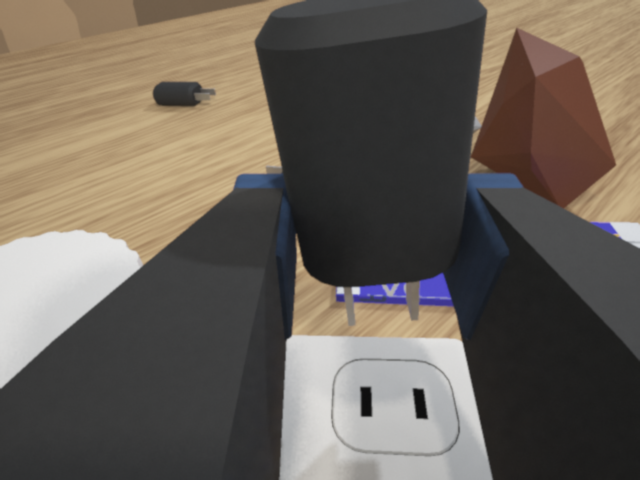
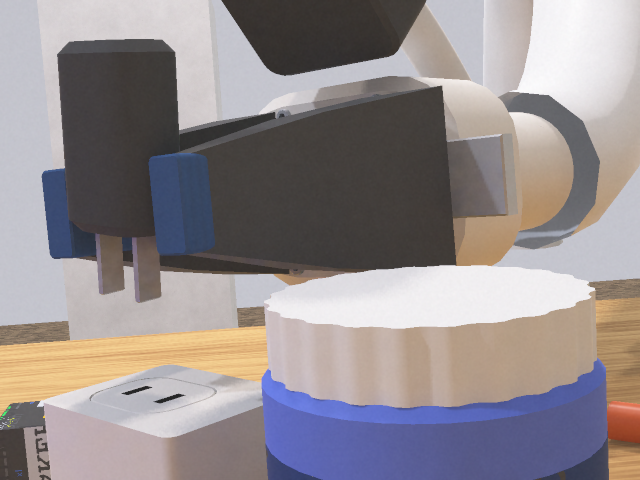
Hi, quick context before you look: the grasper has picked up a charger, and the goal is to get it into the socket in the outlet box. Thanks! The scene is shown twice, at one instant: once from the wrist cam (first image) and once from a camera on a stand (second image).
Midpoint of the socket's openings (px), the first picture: (392, 402)
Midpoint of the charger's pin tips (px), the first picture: (381, 312)
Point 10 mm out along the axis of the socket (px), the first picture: (395, 379)
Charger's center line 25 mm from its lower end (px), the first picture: (376, 215)
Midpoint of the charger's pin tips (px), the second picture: (130, 296)
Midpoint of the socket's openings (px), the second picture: (153, 394)
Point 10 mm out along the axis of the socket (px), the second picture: (149, 353)
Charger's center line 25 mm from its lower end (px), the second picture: (123, 187)
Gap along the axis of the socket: 25 mm
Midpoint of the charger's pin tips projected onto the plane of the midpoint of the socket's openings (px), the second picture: (139, 403)
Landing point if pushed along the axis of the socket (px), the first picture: (377, 377)
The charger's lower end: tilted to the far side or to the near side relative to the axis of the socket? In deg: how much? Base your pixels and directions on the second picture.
4° to the far side
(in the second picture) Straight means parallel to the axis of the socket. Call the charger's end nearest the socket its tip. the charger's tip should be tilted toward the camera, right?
yes
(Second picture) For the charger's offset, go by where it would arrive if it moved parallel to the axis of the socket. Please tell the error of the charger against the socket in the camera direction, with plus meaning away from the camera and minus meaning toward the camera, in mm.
-7 mm
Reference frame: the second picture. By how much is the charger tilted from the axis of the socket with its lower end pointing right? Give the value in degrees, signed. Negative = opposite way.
-2
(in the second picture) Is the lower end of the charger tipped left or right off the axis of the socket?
Left
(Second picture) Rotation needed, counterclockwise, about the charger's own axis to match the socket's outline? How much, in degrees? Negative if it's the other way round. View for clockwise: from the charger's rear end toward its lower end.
-4
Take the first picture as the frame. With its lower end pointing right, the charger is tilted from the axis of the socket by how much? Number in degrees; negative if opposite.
4
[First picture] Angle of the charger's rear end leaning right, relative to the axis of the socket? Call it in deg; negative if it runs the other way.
-4
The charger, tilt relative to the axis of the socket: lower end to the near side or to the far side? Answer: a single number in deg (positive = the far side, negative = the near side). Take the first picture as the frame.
0
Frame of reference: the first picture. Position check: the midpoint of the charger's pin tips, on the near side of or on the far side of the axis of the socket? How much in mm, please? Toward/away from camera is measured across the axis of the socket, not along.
6 mm to the far side
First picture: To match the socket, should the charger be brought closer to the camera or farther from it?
Closer
